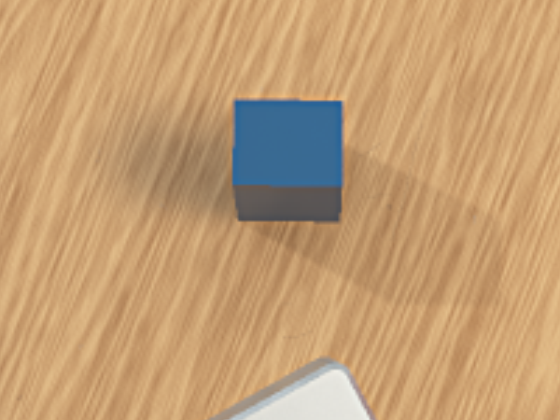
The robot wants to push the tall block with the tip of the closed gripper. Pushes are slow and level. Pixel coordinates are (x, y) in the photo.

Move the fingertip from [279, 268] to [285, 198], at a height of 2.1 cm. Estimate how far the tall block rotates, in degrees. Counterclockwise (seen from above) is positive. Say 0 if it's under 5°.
0
